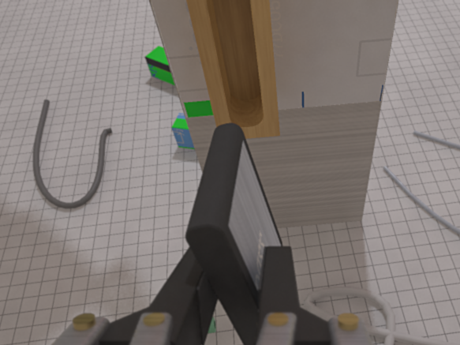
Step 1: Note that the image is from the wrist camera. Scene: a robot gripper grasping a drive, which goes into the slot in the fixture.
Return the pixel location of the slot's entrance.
(238, 66)

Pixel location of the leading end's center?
(251, 194)

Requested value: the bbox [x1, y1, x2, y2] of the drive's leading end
[216, 123, 279, 250]

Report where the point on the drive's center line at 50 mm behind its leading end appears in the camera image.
(240, 291)

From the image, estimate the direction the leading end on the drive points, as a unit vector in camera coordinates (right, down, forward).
[0.01, -0.67, 0.74]

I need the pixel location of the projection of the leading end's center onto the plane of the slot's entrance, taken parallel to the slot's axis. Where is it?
(247, 104)

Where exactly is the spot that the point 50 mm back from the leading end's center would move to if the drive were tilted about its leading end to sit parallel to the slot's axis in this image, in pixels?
(256, 312)

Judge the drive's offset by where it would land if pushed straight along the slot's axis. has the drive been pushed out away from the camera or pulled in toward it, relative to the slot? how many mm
pushed out away from the camera, 20.0 mm

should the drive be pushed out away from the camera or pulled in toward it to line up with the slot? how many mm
pulled in toward the camera, 20.0 mm

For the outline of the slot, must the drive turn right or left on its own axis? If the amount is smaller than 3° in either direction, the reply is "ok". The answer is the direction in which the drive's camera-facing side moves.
Right

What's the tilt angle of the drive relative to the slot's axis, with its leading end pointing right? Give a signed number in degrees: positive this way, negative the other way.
6

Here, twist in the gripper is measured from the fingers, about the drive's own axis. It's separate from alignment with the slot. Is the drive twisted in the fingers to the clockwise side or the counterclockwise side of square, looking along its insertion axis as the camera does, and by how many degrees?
the counterclockwise side, 14 degrees

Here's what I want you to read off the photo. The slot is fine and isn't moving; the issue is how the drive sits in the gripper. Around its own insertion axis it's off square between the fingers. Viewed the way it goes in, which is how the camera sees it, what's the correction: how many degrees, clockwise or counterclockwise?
14 degrees clockwise

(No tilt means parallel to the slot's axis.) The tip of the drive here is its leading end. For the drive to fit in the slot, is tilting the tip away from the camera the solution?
No

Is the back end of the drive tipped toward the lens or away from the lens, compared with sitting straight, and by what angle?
Toward the lens, 14°

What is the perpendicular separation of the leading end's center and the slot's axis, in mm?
20.4 mm
